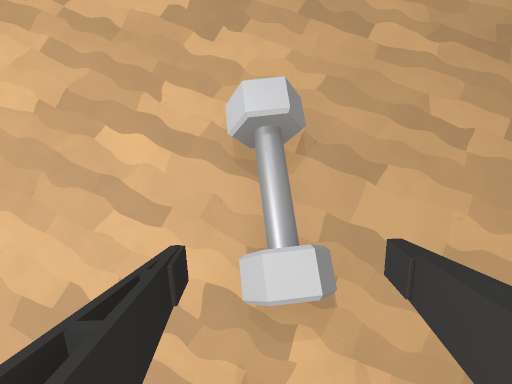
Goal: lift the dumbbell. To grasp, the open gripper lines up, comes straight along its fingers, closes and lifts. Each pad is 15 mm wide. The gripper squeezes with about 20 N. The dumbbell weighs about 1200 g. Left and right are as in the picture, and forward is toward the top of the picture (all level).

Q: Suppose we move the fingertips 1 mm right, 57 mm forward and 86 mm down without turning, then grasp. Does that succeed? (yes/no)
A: no

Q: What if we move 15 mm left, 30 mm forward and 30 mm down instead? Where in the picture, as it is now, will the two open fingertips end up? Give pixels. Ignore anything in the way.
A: (177, 208) and (323, 203)

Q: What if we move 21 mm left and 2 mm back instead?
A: (135, 267) and (332, 261)
